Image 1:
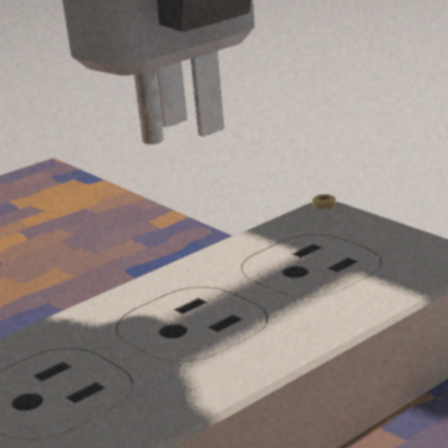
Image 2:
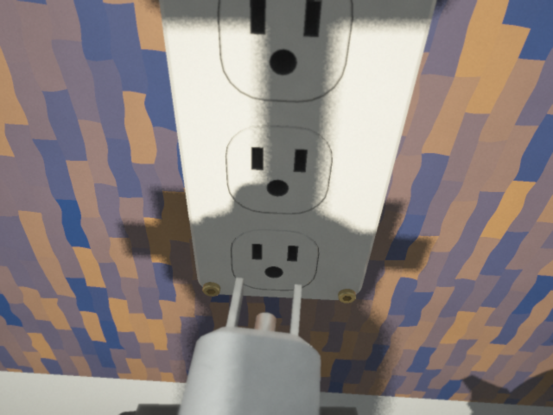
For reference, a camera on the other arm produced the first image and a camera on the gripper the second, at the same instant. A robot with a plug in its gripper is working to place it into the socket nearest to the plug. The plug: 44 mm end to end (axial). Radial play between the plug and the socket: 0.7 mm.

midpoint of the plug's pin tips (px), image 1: [174, 134]
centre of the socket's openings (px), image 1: [191, 322]
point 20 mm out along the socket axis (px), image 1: [186, 246]
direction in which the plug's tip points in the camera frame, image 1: [0.11, 0.87, 0.48]
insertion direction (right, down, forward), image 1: [0.07, 0.85, 0.52]
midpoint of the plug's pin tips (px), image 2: [267, 302]
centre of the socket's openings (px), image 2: [278, 173]
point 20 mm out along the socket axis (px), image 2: [275, 220]
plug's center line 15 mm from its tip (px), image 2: [259, 363]
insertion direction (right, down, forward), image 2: [0.04, -0.68, 0.73]
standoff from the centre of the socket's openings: 46.5 mm
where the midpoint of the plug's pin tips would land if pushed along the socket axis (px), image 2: [275, 174]
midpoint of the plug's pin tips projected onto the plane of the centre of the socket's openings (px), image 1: [188, 321]
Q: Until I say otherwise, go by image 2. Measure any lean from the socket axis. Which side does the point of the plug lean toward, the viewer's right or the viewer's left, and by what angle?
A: The viewer's right, 4°
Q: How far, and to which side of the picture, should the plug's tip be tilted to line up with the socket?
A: 4° to the left
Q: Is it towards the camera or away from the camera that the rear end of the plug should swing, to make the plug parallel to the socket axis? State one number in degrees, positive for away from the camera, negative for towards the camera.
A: 0
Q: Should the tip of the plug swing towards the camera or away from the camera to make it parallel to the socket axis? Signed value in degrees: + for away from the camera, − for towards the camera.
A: 0
